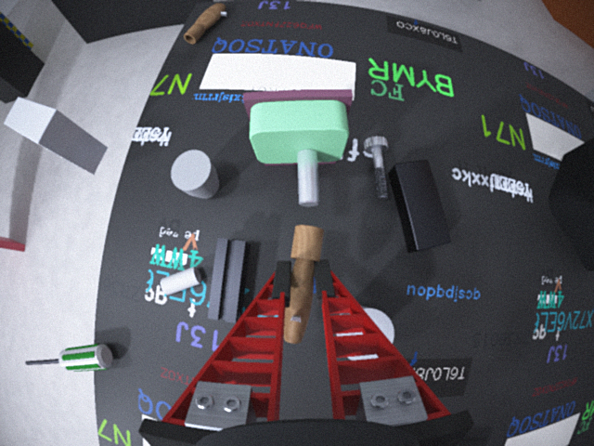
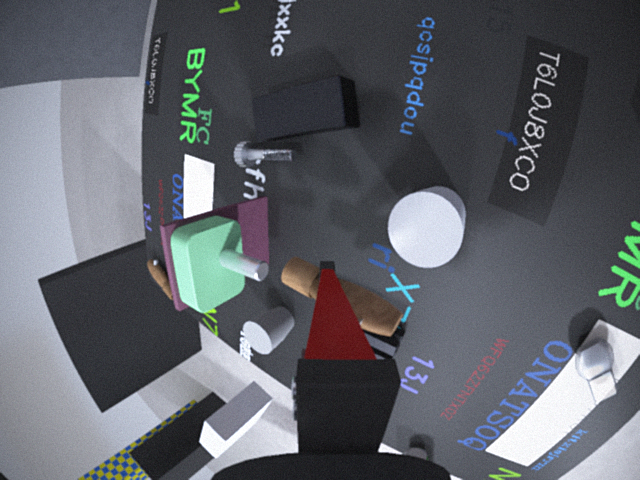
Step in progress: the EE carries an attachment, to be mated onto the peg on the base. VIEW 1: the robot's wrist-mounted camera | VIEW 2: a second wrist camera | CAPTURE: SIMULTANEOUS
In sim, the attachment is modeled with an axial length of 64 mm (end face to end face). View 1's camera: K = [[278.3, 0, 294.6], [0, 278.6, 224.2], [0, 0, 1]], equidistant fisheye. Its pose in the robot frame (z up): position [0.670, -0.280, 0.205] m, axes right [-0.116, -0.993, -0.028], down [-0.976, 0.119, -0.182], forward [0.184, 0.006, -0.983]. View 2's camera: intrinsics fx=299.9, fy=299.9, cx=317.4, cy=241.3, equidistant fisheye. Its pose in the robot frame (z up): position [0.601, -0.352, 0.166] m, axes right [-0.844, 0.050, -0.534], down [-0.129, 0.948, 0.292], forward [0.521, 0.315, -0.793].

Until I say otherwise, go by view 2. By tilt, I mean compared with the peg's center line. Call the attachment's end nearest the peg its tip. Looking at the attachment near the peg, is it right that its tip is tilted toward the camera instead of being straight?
Yes
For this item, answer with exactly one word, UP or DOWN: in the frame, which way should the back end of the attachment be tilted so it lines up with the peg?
UP
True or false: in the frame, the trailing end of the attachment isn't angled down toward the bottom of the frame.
False
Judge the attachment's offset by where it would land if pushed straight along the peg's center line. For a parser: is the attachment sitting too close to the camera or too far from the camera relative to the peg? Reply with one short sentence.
It is too far from the camera.
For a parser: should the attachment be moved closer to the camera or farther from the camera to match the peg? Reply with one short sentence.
It should be moved closer to the camera.
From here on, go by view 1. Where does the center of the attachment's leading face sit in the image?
[309, 228]
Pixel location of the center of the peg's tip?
[309, 204]
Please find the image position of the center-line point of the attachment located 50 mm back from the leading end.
[296, 316]
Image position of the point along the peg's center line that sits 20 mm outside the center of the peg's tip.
[310, 241]
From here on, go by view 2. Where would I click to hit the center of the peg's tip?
[262, 271]
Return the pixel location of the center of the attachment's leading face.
[290, 269]
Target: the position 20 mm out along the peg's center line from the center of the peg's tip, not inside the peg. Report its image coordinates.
[292, 281]
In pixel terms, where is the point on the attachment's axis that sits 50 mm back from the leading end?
[371, 312]
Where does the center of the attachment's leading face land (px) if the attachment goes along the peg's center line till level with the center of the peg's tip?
[274, 264]
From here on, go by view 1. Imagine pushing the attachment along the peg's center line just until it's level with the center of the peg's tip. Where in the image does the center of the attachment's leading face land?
[309, 208]
